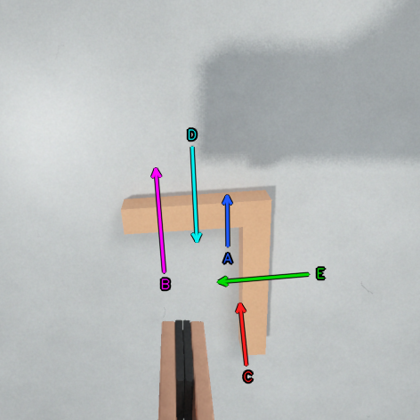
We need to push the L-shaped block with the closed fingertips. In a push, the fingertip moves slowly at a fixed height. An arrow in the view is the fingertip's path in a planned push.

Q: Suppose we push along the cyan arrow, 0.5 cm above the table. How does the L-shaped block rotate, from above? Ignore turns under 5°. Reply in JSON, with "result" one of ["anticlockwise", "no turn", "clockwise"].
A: {"result": "anticlockwise"}
